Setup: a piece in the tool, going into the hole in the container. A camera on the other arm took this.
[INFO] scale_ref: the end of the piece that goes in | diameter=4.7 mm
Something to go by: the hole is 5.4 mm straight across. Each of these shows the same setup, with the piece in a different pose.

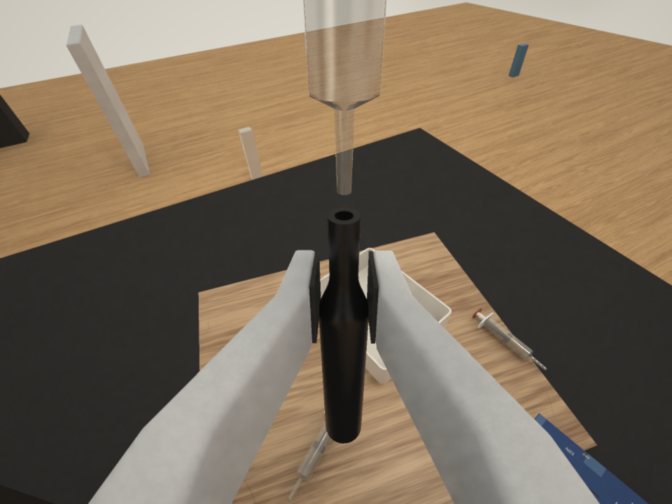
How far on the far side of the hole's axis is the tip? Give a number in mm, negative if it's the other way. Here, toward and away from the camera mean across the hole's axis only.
0.0
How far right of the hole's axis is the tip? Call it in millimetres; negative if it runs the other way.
0.0
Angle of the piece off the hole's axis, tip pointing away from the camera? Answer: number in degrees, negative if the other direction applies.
0
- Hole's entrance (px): (344, 215)

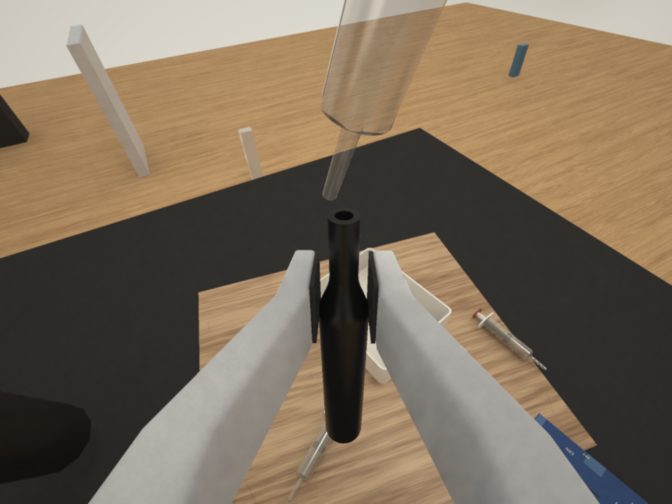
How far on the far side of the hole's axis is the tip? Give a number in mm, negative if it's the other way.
-0.4
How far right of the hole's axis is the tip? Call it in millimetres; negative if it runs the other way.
-4.0
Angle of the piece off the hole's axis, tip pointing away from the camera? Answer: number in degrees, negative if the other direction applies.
15
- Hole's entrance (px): (344, 215)

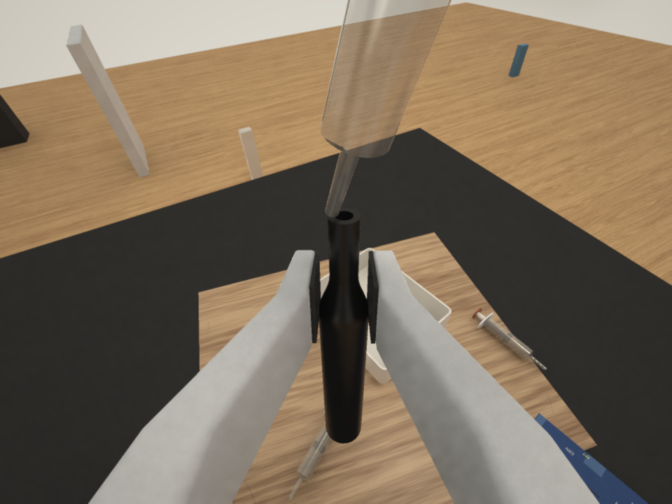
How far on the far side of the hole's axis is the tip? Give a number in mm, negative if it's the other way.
-0.8
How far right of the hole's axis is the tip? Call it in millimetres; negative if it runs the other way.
-3.4
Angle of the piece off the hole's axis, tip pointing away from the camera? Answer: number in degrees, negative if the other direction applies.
14
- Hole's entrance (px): (344, 215)

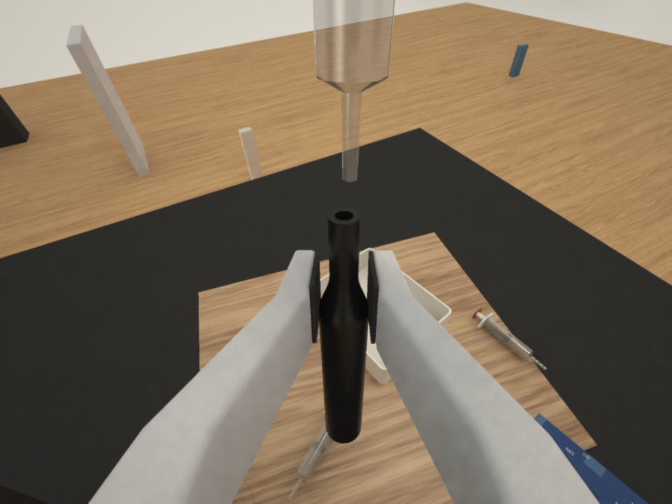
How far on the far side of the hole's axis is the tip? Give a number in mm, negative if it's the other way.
0.9
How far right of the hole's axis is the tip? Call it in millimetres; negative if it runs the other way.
1.5
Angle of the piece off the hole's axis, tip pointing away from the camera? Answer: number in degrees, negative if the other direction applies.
-1
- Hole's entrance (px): (344, 215)

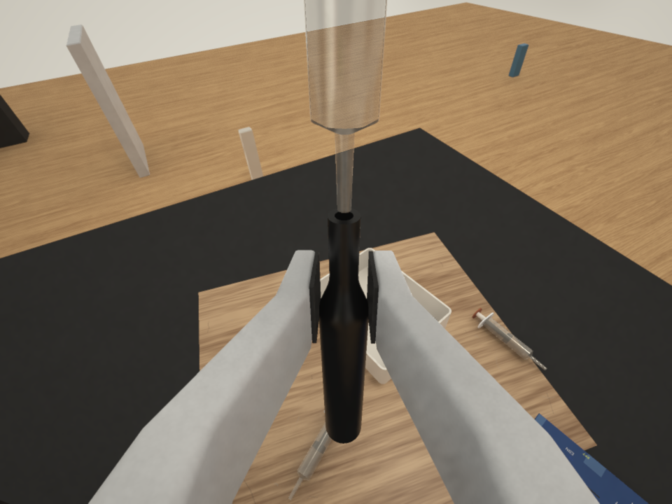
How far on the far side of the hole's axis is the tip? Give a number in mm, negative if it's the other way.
0.0
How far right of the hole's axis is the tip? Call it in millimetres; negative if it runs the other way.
0.0
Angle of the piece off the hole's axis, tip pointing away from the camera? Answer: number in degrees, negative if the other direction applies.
0
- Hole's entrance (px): (344, 215)

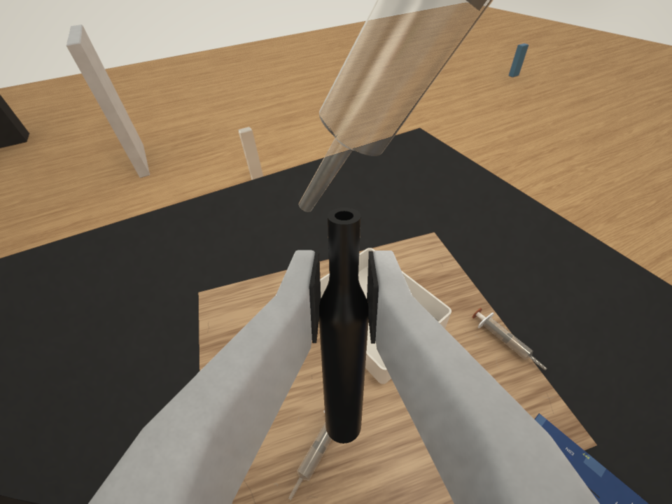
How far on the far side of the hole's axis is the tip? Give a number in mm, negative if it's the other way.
-3.1
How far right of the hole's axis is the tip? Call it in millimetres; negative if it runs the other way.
-10.4
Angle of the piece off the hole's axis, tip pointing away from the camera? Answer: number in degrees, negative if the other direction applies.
12
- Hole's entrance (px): (344, 215)
